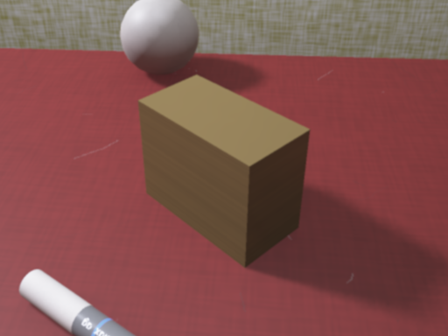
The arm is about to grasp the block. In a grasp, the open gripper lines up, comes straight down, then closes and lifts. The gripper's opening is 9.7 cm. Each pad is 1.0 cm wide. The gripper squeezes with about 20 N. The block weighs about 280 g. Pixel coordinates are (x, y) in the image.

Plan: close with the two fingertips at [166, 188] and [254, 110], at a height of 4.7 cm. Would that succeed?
Yes.
